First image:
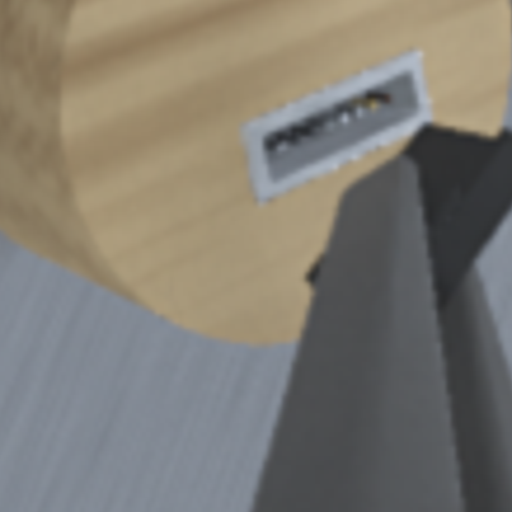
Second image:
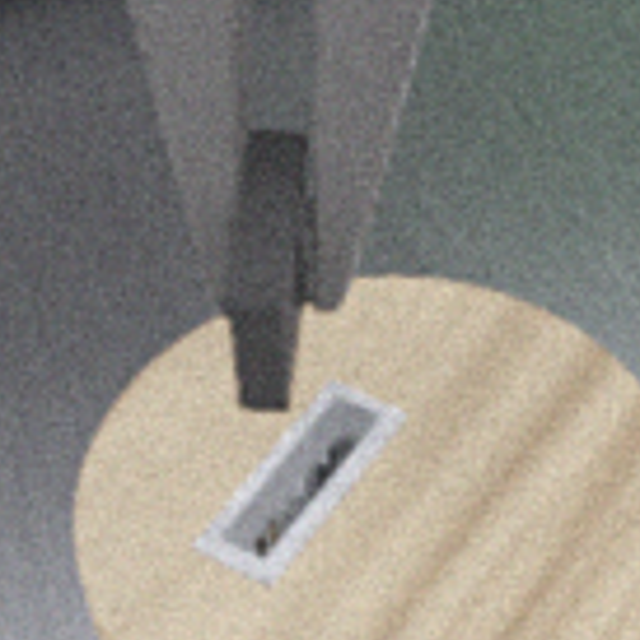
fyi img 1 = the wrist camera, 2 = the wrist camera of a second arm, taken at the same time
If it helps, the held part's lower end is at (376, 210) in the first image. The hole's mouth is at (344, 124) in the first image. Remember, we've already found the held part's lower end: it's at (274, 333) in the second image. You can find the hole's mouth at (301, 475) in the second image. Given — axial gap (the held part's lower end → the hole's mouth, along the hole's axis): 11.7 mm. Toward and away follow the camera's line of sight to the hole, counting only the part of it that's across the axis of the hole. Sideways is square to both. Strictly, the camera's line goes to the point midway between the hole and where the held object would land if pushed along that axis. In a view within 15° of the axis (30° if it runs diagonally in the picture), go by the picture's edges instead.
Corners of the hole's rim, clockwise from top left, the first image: (261, 135), (412, 68), (421, 113), (270, 184)
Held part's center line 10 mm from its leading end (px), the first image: (434, 228)
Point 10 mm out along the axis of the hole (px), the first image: (397, 137)
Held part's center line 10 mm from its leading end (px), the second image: (268, 255)
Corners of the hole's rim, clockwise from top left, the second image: (336, 394), (382, 415), (264, 561), (216, 538)
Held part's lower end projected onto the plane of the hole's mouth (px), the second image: (285, 416)
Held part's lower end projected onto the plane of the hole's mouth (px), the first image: (313, 191)

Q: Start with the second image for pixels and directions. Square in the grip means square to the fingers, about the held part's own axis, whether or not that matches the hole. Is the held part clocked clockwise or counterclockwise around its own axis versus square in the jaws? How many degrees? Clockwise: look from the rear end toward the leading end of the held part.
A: 0 deg

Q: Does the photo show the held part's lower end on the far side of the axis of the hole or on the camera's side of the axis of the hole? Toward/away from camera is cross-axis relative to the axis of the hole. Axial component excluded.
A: Far side

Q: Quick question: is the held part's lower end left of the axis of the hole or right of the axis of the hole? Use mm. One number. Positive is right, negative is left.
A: -0.8

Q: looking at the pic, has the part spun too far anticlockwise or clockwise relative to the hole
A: anticlockwise

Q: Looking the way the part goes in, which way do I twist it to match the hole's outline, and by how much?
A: Clockwise, 28°
